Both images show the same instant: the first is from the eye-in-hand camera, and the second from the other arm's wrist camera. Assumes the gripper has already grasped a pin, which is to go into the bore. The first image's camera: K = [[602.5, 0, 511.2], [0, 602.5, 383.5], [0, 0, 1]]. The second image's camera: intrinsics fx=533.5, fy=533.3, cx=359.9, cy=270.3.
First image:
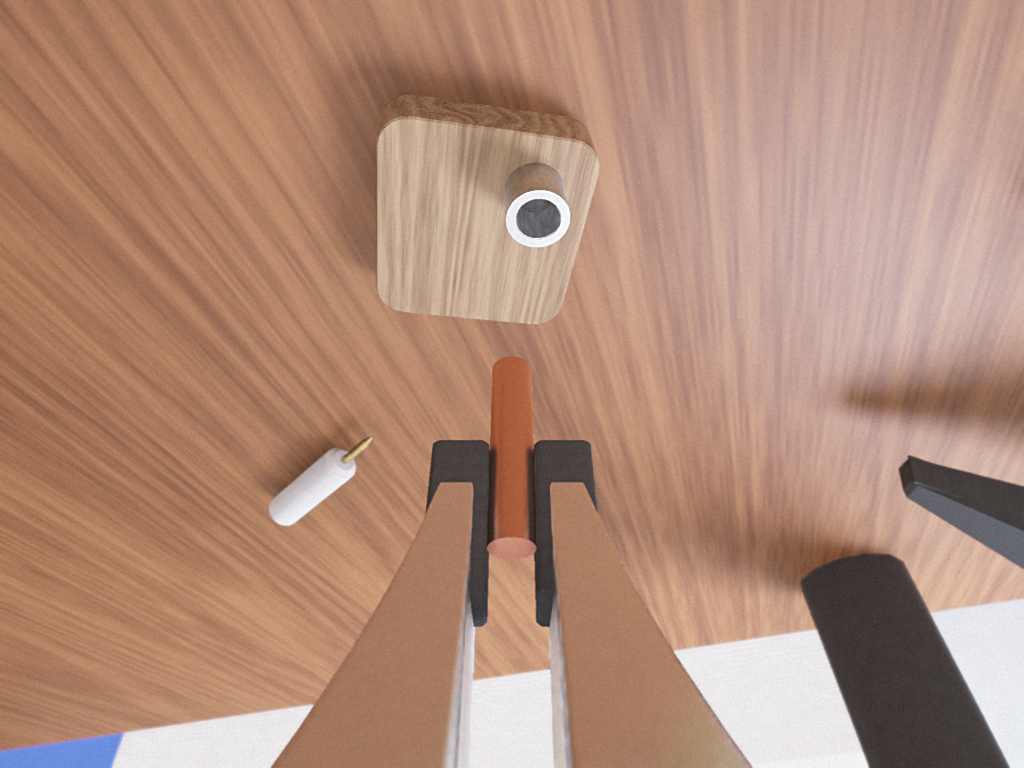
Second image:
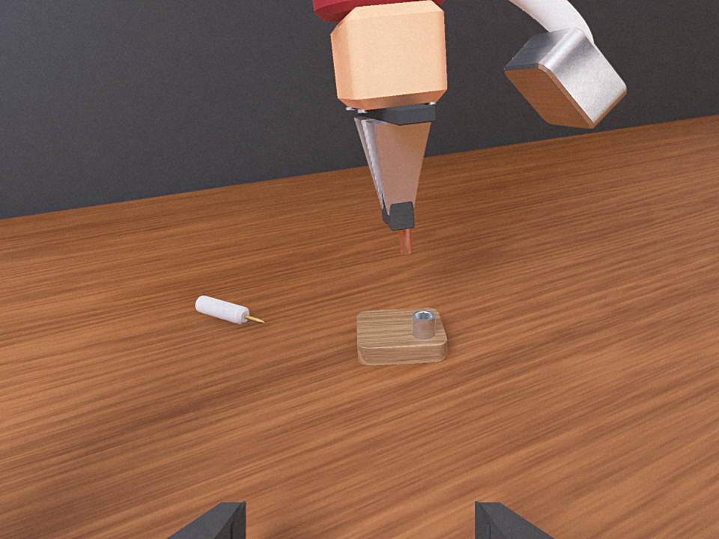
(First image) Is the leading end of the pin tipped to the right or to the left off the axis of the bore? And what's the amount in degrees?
2.6° right
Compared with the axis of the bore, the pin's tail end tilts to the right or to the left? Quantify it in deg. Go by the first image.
2.6° left
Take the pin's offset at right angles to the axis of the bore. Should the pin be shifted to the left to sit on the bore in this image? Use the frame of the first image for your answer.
No
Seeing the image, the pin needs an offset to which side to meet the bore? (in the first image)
The right
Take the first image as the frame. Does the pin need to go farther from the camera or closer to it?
Closer to the camera, by 6 mm.
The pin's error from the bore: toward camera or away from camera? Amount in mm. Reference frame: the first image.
Away from camera, 6 mm.
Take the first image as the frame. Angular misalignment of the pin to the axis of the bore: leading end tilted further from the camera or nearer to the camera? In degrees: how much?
2.4° nearer
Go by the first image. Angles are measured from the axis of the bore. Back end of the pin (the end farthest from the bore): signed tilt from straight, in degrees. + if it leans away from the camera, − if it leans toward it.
2.4°
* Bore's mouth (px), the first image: (538, 219)
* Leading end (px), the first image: (511, 369)
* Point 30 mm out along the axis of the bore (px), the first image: (551, 322)
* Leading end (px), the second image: (406, 252)
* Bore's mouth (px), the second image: (423, 315)
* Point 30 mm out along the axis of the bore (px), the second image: (423, 261)
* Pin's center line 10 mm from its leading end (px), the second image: (405, 233)
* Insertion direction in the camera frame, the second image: [0.05, 0.93, 0.37]
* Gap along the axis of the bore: 33 mm
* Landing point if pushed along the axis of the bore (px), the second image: (407, 311)
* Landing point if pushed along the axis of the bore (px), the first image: (504, 250)
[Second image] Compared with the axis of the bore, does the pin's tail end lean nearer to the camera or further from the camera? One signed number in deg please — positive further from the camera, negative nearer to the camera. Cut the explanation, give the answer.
1.6
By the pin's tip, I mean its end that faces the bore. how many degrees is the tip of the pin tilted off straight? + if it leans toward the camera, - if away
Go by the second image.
+1.6°
